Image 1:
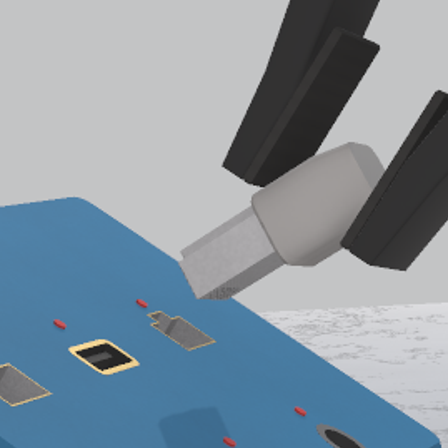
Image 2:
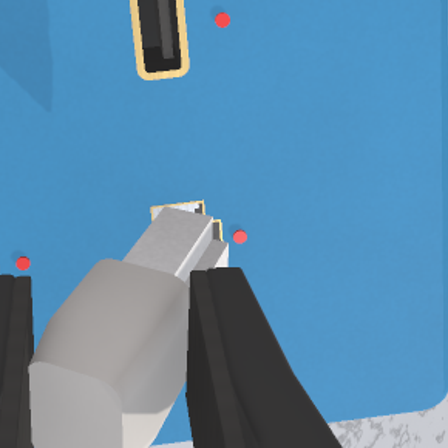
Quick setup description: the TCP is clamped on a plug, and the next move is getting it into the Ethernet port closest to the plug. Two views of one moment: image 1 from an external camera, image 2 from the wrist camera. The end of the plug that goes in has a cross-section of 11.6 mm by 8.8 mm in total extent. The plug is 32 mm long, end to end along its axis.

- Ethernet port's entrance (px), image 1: (183, 333)
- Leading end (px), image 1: (201, 282)
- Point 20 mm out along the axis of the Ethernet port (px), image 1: (245, 226)
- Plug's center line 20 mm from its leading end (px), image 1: (307, 215)
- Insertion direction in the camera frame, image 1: [-0.44, 0.81, 0.39]
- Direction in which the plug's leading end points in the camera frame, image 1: [-0.75, 0.46, 0.47]
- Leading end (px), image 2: (188, 249)
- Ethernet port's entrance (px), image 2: (181, 243)
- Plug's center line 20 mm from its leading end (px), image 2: (125, 343)
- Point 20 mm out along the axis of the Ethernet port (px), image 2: (198, 326)
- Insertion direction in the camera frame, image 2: [-0.06, -0.26, 0.96]
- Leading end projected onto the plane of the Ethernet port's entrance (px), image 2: (180, 213)
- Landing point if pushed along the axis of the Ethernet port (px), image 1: (170, 335)
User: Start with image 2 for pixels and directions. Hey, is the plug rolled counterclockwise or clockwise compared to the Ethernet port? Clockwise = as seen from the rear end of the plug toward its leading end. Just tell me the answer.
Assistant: Clockwise
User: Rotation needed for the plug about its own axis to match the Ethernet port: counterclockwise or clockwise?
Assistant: Counterclockwise
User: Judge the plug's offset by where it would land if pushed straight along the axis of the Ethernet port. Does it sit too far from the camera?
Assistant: No.
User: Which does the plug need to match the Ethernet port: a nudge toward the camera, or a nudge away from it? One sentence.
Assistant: It needs a nudge away from the camera.
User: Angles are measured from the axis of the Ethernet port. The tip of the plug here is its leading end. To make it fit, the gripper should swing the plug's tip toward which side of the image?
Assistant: Left
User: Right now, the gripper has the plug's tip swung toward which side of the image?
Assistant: Right
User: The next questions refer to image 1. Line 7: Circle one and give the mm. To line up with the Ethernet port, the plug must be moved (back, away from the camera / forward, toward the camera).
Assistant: Back, away from the camera, 4.5 mm
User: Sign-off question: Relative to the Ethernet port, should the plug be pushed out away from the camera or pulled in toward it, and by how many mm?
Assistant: Out away from the camera, 4.5 mm
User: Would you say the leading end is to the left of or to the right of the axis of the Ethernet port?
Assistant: Left
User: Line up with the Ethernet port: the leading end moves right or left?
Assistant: Right
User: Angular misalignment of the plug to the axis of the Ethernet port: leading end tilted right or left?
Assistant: Left
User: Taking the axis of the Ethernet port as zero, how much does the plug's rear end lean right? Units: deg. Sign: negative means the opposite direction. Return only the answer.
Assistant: 26
